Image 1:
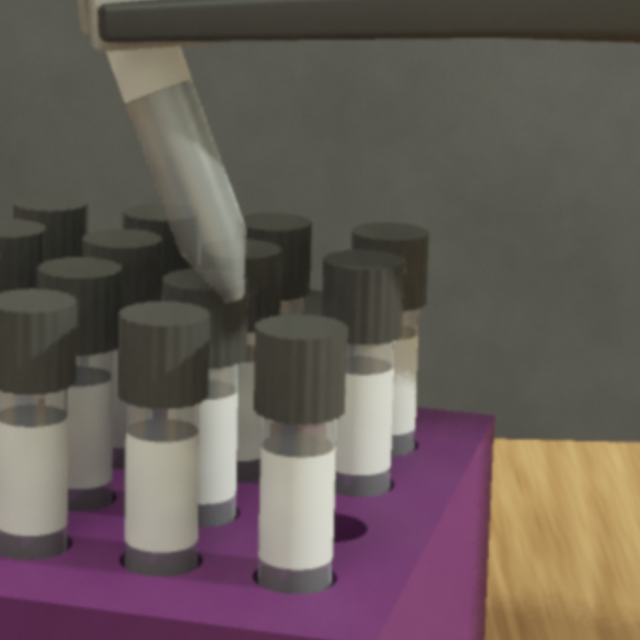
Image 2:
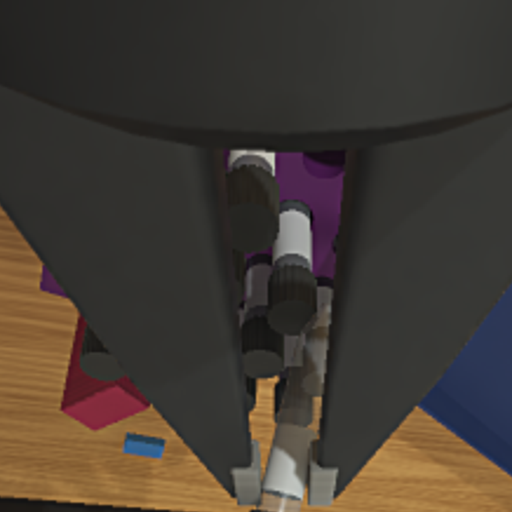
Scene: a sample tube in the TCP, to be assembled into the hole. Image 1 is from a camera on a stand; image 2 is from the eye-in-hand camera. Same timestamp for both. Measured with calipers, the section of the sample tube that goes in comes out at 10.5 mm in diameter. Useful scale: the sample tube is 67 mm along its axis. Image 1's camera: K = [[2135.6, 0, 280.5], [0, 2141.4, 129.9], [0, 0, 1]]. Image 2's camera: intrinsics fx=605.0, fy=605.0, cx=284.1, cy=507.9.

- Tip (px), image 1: [234, 300]
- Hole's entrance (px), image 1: [327, 527]
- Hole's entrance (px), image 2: [326, 156]
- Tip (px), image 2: [326, 306]
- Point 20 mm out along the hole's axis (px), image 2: [328, 209]
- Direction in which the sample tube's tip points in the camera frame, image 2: [0.23, -0.97, 0.11]
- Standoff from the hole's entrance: 36 mm
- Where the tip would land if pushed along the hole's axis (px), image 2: [322, 208]
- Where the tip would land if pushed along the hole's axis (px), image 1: [230, 531]
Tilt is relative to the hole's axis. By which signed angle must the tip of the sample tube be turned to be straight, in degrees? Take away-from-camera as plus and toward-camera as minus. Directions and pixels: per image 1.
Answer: +10°
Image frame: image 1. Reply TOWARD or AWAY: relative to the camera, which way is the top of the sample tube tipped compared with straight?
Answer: AWAY
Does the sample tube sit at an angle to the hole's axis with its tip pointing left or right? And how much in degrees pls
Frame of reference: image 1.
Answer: Right, 22°
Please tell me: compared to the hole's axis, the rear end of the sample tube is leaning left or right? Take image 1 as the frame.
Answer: Left
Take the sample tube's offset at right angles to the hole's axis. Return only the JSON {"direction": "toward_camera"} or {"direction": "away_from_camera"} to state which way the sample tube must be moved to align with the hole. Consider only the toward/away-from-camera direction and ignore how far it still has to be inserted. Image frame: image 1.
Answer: {"direction": "away_from_camera"}
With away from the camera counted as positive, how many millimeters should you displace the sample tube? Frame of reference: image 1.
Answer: 3 mm
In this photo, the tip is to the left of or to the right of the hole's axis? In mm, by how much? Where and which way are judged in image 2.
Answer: Left, 2 mm
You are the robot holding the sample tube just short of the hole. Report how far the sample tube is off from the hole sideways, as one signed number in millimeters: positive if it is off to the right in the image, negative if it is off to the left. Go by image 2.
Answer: -2 mm
